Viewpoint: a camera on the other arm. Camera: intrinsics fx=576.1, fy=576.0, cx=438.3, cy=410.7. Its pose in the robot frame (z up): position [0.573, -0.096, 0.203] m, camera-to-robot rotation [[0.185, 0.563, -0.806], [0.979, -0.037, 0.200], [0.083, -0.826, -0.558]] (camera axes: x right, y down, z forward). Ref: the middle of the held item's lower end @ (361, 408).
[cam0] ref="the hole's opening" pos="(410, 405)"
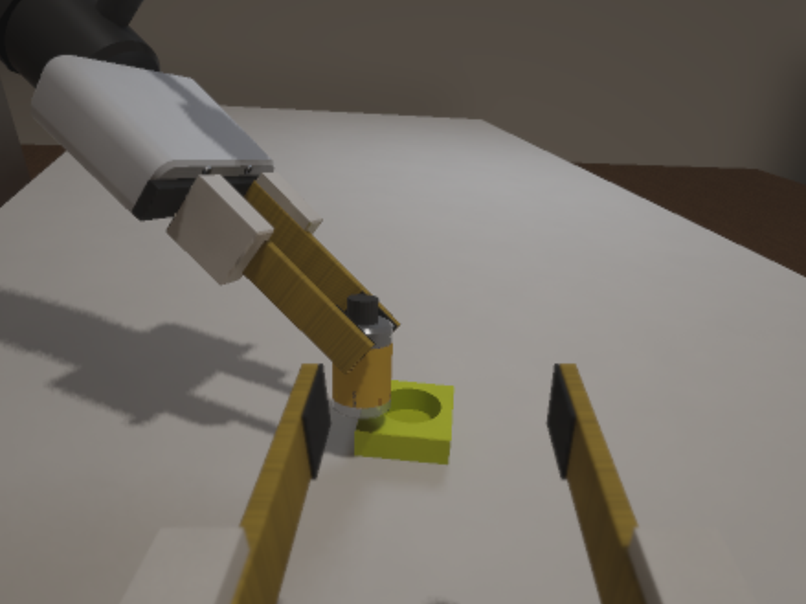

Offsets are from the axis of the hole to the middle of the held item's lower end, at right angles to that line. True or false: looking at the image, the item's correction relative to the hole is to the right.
True
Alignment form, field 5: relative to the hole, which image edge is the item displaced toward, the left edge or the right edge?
Left edge
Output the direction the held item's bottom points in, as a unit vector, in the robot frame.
[0.16, -0.02, -0.99]
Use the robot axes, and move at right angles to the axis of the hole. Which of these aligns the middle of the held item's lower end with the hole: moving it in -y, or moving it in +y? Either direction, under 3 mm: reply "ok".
+y
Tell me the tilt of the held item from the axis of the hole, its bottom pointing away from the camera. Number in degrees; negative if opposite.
-9
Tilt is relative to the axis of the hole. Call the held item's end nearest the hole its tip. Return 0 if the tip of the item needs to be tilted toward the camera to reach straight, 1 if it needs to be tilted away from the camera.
1
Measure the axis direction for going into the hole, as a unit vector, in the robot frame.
[0.00, 0.00, -1.00]
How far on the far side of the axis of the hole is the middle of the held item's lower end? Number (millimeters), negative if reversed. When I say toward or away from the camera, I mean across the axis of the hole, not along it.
-19
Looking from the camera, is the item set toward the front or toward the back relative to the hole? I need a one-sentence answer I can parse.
It is set toward the front.
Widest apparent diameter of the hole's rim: 62 px
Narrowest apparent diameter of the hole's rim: 34 px
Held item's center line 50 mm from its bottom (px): (362, 318)
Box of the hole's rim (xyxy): [379, 388, 441, 423]
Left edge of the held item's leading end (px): (336, 407)
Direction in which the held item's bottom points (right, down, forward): [-0.07, 0.91, 0.42]
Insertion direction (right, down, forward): [-0.08, 0.83, 0.56]
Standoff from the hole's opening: 9 mm
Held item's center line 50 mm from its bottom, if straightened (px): (362, 324)
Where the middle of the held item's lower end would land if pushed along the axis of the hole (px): (361, 421)
